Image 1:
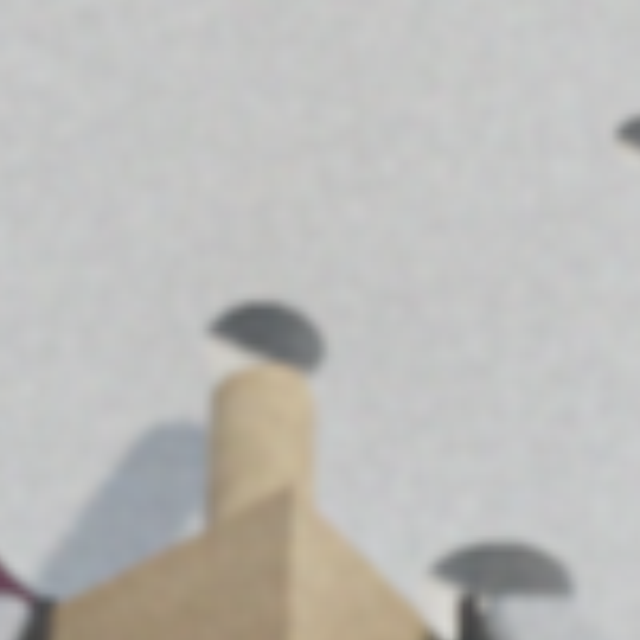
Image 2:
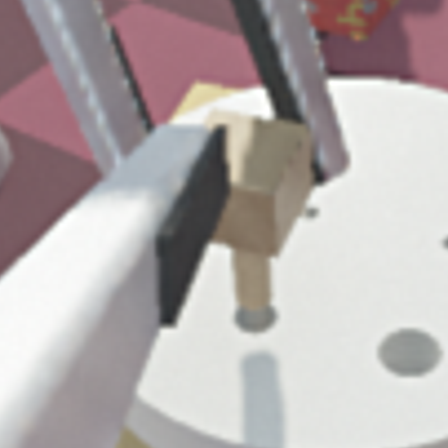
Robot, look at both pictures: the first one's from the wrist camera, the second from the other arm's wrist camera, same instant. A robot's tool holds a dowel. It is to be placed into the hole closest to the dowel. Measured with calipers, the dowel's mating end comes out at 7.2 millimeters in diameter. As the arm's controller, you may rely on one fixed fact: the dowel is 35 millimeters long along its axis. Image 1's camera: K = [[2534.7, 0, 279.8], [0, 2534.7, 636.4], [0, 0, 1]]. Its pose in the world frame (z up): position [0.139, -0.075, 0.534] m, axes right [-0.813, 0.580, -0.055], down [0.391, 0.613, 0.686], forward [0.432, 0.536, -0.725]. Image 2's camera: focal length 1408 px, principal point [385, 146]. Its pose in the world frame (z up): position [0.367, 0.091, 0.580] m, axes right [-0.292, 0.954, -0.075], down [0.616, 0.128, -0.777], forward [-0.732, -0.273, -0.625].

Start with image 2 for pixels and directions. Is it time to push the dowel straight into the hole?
Yes. It's lined up and straight, so push it straight in.
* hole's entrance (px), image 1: [263, 348]
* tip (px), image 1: [262, 406]
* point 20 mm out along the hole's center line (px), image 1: [259, 563]
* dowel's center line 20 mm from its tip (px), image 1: [258, 630]
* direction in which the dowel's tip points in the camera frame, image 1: [0.01, -0.73, 0.68]
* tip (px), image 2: [254, 295]
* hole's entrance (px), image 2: [255, 316]
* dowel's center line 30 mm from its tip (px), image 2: [243, 168]
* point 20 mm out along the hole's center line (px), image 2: [249, 237]
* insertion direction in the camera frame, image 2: [0.00, 0.76, 0.64]
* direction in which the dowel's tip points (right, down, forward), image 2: [0.00, 0.76, 0.64]
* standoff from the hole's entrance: 5.7 mm
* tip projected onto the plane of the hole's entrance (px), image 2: [255, 317]
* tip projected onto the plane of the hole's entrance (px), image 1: [263, 349]
